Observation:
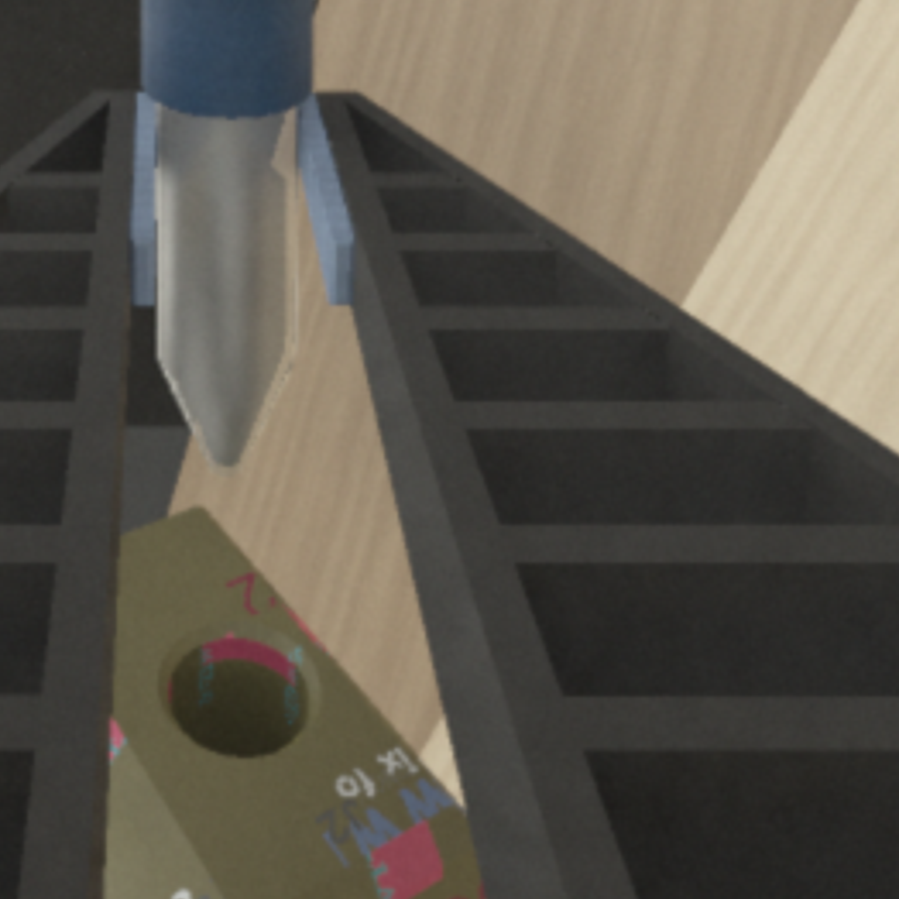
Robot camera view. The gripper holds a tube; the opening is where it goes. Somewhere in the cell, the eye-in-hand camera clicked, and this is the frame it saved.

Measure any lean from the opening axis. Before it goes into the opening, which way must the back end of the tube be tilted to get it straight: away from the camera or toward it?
The back end must be tilted 2° away from the camera.

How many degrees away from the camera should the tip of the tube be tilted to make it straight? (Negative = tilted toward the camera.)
-2°

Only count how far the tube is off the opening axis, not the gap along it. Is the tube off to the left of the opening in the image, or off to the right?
It's off to the left.

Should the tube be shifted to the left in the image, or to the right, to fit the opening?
It should be shifted to the right.

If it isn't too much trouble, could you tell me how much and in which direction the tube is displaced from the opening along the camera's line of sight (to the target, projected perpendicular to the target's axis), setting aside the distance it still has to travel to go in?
3.2 mm toward the camera

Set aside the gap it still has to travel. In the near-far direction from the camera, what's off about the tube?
It's too near the camera.
